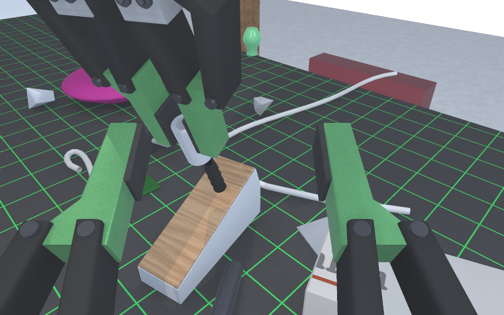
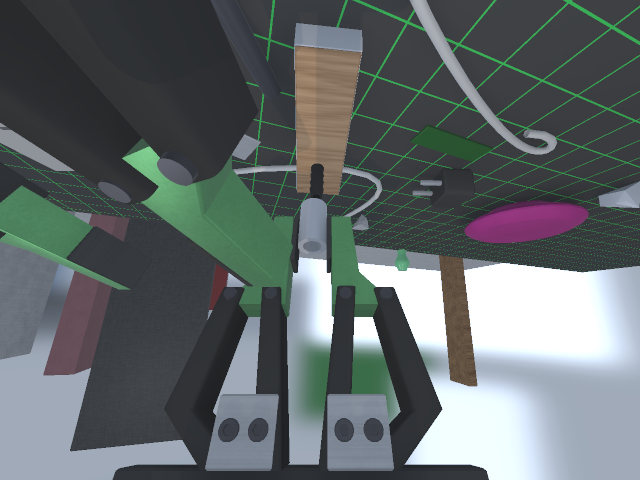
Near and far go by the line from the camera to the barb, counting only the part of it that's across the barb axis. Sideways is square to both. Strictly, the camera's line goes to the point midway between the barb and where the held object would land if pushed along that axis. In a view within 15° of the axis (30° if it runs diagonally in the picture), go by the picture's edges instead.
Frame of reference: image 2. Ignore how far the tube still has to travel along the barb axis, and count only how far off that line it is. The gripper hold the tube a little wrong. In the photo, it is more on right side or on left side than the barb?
Left side

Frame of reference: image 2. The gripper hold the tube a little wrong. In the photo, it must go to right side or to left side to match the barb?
Right side

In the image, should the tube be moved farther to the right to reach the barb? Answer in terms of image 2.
Yes

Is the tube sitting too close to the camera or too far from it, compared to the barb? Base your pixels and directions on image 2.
Too close
